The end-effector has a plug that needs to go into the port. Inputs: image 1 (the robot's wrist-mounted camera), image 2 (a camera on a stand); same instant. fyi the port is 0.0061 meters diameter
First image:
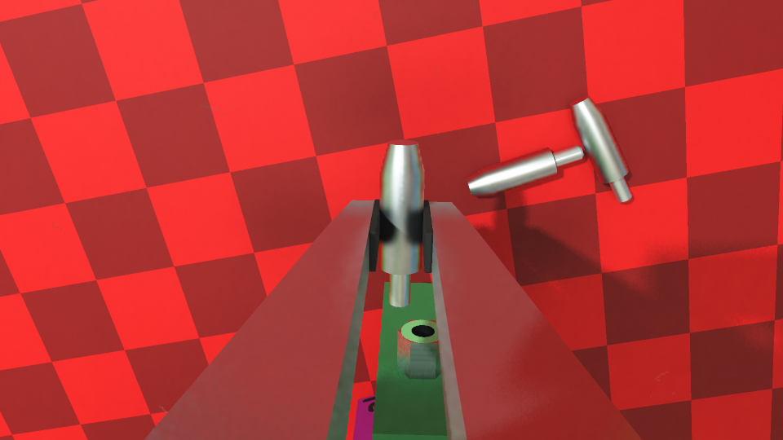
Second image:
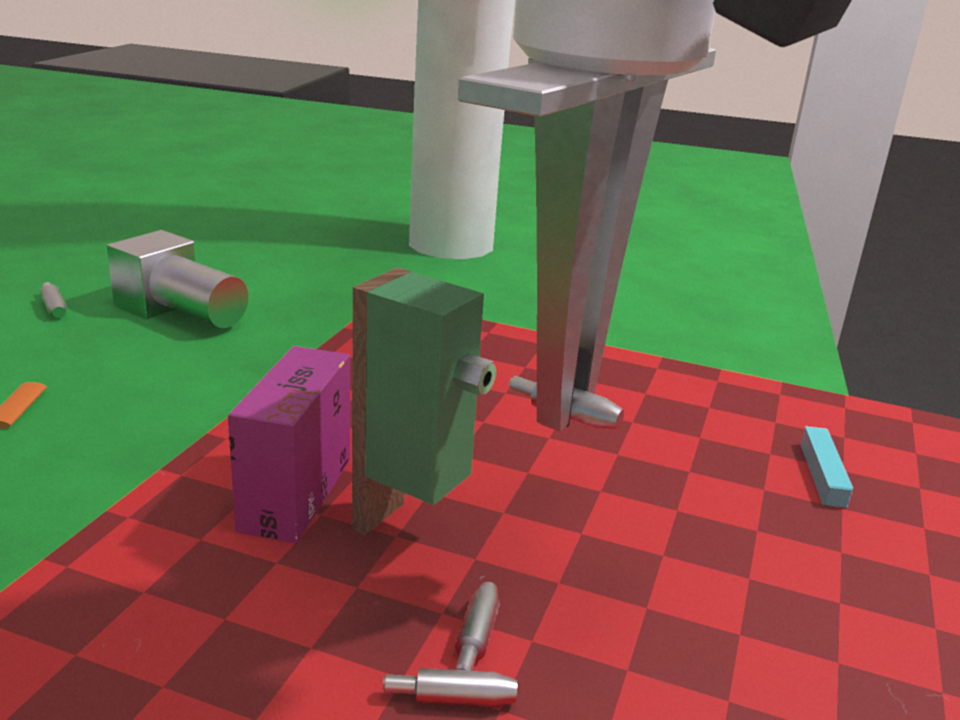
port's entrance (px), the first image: (423,331)
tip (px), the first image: (399,304)
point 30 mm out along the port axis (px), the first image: (427,222)
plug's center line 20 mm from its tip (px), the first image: (401,232)
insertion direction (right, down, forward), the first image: [-0.01, 0.94, 0.33]
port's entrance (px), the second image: (487,378)
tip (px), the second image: (511,382)
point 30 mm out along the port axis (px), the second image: (561,404)
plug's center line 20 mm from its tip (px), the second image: (560,399)
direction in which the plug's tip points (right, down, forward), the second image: [-0.85, -0.29, 0.44]
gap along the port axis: 6.5 mm
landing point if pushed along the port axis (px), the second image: (496,377)
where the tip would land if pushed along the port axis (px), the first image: (399,326)
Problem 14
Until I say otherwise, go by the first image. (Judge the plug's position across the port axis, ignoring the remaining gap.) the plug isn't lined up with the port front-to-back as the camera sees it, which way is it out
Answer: back, away from the camera
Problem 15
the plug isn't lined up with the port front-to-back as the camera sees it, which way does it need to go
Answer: forward, toward the camera
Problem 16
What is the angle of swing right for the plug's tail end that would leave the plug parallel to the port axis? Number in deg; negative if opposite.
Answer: 0.0
